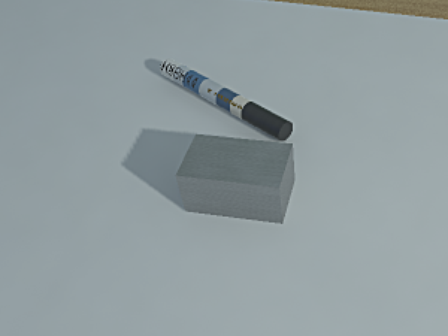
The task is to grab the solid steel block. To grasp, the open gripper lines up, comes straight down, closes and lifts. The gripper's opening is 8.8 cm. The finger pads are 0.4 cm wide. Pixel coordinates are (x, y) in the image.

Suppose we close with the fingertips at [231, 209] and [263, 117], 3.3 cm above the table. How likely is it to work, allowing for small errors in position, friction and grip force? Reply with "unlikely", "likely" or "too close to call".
too close to call
